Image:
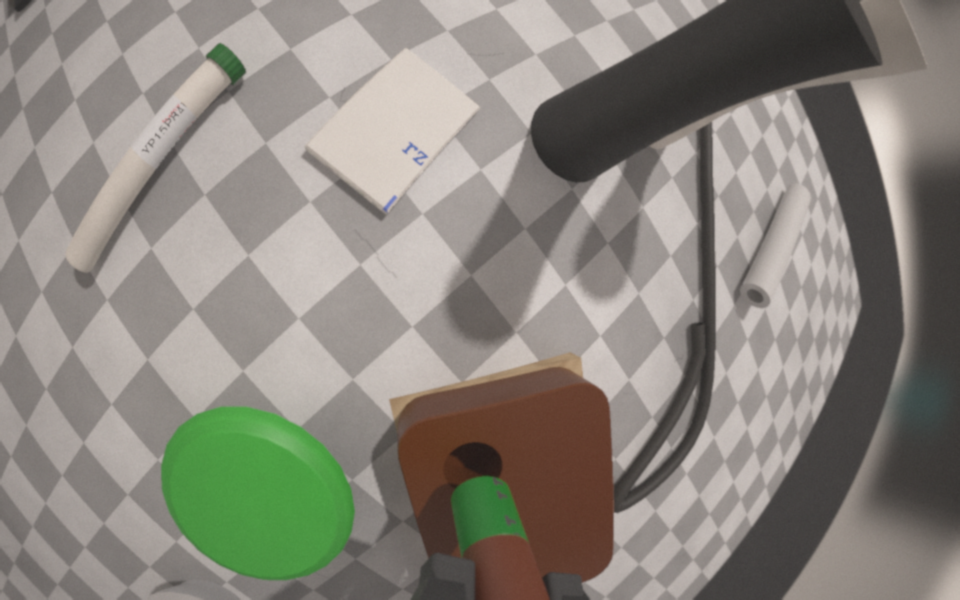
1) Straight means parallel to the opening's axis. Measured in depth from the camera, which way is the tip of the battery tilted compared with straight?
Toward the camera

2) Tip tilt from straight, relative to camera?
12.5° toward the camera.

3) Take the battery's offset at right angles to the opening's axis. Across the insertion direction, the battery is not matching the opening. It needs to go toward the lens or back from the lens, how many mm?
Toward the lens, 3.4 mm.

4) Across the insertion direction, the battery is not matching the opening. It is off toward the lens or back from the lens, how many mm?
Back from the lens, 3.4 mm.
